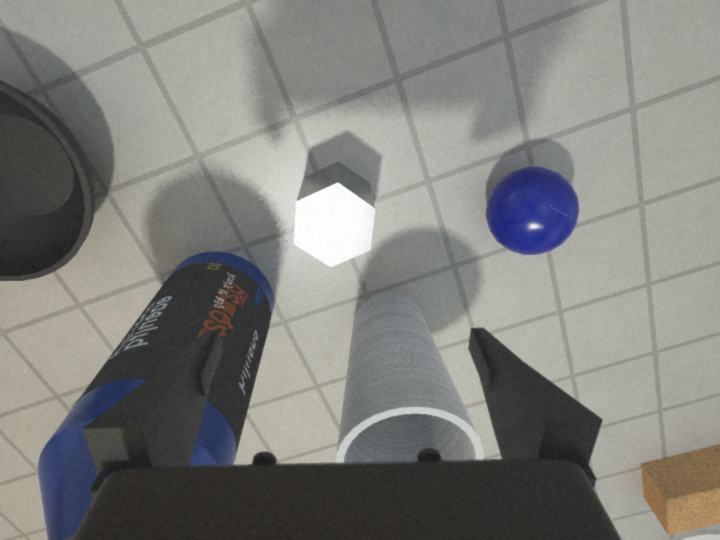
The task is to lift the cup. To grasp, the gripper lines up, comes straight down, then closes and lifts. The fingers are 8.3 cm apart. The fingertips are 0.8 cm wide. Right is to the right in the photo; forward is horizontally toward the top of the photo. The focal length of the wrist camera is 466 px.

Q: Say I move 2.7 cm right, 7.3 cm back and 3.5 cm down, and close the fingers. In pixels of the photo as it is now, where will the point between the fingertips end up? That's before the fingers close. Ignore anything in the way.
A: (404, 423)

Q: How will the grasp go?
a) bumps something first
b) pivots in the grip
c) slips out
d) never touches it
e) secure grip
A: e
